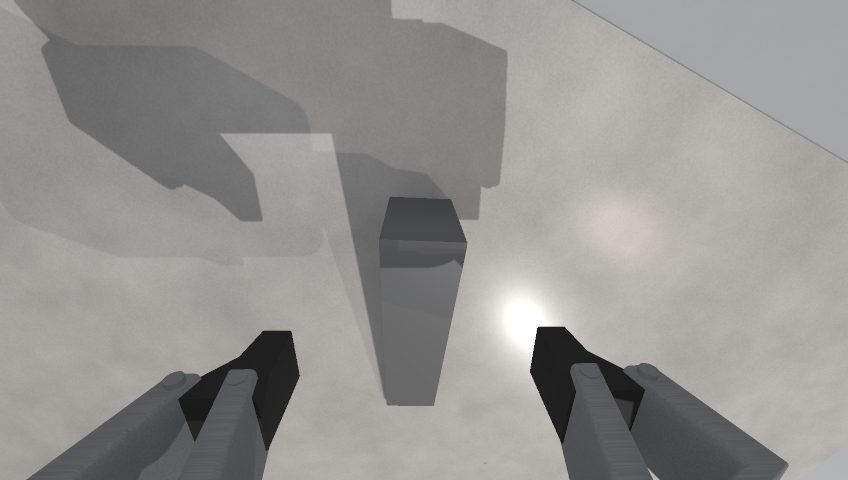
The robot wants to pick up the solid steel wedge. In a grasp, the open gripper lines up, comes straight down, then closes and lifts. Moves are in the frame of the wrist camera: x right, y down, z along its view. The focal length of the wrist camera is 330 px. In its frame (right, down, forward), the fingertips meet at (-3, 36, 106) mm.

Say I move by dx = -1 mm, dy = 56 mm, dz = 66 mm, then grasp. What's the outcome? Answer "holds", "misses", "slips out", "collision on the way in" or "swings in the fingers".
misses

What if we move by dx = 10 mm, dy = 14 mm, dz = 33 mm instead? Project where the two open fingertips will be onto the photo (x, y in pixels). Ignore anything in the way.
(351, 360) and (532, 357)

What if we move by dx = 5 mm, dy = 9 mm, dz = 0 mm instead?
(310, 381) and (548, 376)
